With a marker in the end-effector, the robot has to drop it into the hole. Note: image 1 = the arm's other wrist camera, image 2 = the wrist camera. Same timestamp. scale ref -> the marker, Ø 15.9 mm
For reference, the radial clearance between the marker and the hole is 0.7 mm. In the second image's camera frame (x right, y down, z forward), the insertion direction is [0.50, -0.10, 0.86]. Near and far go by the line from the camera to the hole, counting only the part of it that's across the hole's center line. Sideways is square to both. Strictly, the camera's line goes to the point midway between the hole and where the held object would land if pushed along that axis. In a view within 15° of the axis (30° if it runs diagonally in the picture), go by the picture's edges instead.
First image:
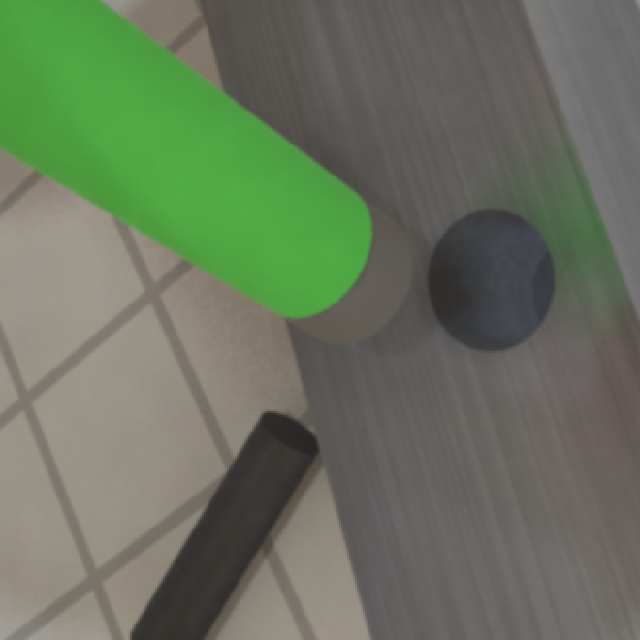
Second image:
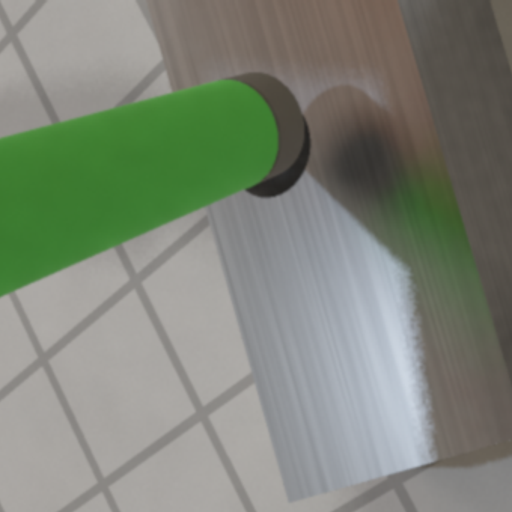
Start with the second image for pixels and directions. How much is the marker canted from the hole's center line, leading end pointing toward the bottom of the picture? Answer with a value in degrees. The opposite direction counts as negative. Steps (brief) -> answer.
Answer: Leading end at [262, 124]
50 mm back along its center line: [57, 196]
If it were straight, that would be at [22, 54]
The difference has a component of 127.3 px toward the bottom of the picture
At about 8.79 px/mm, that's 127.3 / 8.79 = 14.5 mm
Its tail end leans asin(14.5 / 50) = 17° that way, so its leading end points toward the top of the picture
Answer: -17

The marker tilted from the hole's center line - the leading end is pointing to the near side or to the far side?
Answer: Far side

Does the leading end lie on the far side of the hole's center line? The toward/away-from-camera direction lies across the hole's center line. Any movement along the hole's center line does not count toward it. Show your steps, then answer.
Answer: The second image: leading end at [262, 124], hole at [268, 147]
The first image: leading end at [358, 281], hole at [489, 279]
Let g be the gap along the axis, d the offset away from the second image's camera, and s the offset downward in the second image
s ≈ -3.3 mm
In the second image it looks 1.7 mm out along the axis: 0.56 g + 0.83 d + 0.01 s = 1.7
In the first image it looks 14.8 mm out along the axis: 0.45 g - 0.88 d - 0.14 s = 14.8
Solving: g = 15.5 mm, d = -8.4 mm
Answer: No

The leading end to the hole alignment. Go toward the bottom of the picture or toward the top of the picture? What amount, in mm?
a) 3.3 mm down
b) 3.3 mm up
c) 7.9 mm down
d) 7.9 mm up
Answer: a

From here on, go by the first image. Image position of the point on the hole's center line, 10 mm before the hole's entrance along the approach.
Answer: [450, 275]

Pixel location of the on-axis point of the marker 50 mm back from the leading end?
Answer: [51, 74]

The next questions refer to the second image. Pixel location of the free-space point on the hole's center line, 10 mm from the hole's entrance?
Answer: [235, 138]

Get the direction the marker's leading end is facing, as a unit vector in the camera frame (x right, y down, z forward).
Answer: [0.44, -0.41, 0.80]

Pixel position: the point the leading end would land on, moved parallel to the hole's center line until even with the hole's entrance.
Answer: [312, 139]

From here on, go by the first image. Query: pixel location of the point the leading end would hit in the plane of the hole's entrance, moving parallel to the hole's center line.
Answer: [425, 288]
